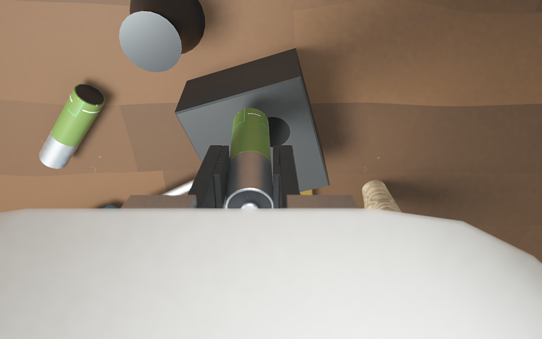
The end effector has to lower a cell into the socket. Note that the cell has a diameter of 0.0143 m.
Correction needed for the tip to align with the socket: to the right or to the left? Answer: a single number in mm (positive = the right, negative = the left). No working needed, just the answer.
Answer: 9.0
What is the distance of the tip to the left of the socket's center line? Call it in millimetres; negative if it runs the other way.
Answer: 9.0
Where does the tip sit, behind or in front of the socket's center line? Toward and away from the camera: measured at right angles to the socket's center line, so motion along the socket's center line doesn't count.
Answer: in front
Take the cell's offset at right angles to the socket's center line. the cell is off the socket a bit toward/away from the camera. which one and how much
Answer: toward, 9.9 mm
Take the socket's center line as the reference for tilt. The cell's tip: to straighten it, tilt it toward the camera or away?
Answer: Toward, by 3°.
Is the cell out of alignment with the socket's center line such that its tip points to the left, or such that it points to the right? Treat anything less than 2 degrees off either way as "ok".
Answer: ok
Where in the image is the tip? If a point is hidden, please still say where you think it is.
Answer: [250, 123]
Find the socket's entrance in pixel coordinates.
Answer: [272, 132]
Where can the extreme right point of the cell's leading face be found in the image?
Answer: [268, 123]
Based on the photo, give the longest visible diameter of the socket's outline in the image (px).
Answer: 36 px
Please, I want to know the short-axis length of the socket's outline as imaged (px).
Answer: 30 px
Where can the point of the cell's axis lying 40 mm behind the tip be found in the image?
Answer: [249, 186]
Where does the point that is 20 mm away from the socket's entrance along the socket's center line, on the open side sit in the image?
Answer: [273, 160]
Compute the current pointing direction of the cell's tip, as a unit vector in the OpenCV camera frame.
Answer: [-0.04, -0.59, 0.81]
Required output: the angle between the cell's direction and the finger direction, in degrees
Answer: 13 degrees
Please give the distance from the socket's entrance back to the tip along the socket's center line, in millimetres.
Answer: 9.0 mm
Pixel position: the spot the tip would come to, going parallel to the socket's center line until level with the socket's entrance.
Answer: [251, 112]
